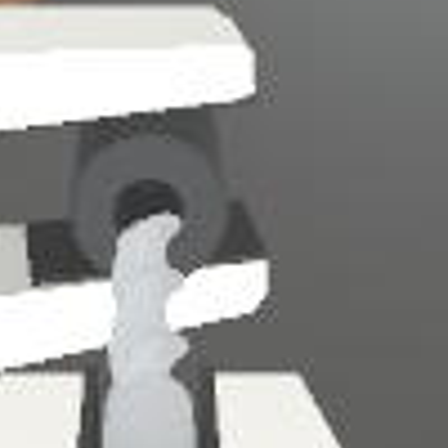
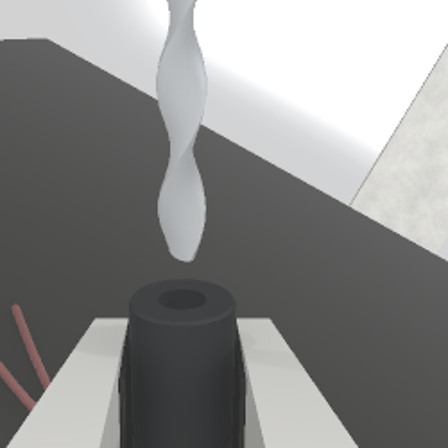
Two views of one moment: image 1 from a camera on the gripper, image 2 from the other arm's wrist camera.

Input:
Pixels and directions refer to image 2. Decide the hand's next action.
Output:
It's lined up and straight, so guide it straight in.
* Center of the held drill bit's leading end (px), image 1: [148, 233]
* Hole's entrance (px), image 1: [148, 213]
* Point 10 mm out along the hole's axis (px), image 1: [148, 248]
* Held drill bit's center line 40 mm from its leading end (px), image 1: [148, 414]
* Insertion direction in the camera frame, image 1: [0.01, -0.40, 0.92]
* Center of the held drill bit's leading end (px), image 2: [181, 253]
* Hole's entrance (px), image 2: [182, 299]
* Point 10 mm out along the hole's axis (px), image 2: [182, 224]
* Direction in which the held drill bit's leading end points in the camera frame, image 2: [0.00, 0.90, 0.43]
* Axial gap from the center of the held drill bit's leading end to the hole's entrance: 6.2 mm
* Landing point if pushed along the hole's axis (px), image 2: [181, 299]
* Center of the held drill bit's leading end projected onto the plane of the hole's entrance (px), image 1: [148, 212]
